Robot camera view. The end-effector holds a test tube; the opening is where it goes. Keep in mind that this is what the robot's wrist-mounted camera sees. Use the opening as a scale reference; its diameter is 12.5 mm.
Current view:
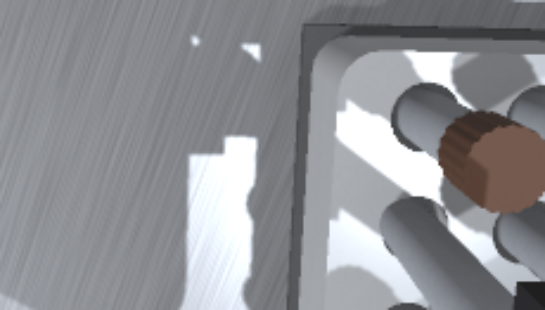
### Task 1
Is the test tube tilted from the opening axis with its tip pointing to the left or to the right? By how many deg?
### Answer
0°

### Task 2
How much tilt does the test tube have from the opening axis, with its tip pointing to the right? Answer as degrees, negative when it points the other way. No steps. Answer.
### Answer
0

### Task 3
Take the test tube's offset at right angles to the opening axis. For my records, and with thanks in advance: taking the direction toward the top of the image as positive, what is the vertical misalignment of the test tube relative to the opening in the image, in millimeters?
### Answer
+1.8 mm

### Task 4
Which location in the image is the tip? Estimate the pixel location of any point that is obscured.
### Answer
[404, 222]

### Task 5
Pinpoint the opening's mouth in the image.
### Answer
[415, 229]

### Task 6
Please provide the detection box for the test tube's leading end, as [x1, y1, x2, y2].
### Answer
[381, 199, 428, 245]

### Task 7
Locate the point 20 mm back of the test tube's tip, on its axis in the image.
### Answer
[429, 253]

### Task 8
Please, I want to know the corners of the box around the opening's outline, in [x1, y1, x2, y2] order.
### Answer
[381, 196, 449, 261]

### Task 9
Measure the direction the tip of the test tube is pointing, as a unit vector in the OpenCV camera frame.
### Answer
[-0.01, -0.30, 0.95]

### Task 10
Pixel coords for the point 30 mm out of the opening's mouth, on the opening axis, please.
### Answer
[457, 278]

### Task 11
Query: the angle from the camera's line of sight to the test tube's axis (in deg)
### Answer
18

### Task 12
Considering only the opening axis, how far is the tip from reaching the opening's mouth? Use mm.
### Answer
2.0 mm

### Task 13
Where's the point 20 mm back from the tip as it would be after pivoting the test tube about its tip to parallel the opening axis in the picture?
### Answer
[430, 253]

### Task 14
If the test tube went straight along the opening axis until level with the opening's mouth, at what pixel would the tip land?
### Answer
[402, 220]
